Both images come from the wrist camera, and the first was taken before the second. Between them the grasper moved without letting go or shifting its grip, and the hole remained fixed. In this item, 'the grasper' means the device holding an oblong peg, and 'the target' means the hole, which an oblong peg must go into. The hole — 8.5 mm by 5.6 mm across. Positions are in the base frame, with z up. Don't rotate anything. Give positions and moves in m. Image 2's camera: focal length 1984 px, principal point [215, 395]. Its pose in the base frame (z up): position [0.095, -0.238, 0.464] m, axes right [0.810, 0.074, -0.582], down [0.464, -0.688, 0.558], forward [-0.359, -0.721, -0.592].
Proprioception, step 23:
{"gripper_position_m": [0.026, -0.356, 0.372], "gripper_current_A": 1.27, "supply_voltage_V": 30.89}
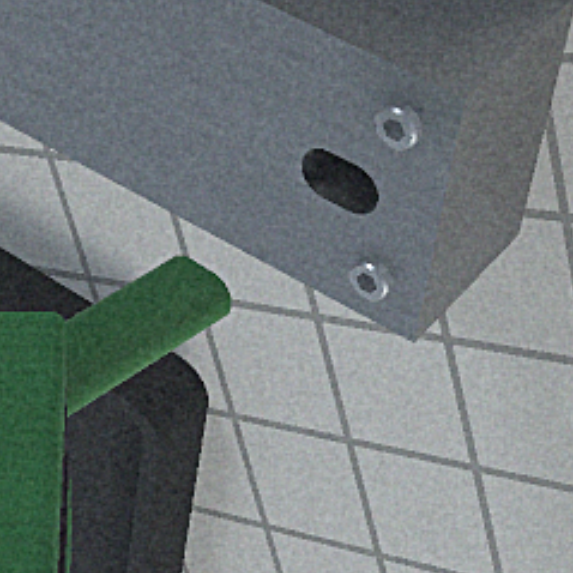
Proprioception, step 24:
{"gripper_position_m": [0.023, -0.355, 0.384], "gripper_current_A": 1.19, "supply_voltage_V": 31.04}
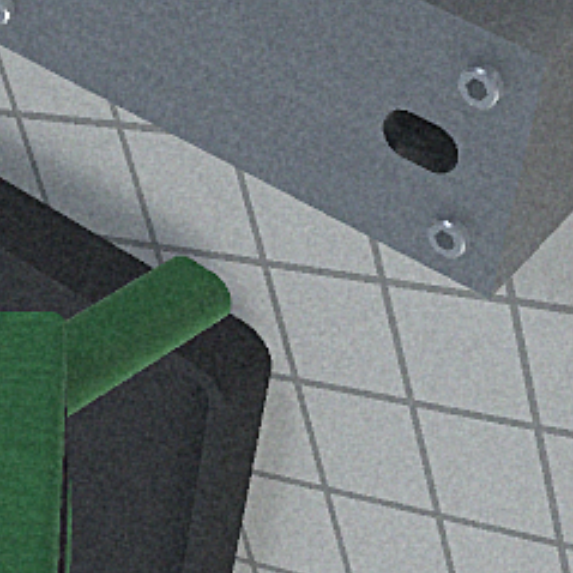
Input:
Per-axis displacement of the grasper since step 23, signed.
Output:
[-0.003, 0.001, 0.012]
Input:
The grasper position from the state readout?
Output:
[0.023, -0.355, 0.384]
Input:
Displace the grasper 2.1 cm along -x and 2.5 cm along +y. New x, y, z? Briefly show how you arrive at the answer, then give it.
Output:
Now at [0.023, -0.355, 0.384]
Move by [-0.021, 0.025, 0.000]
x: 0.023 - 0.021 = 0.002
y: -0.355 + 0.025 = -0.330
z: 0.384 + 0.000 = 0.384
=> [0.002, -0.330, 0.384]
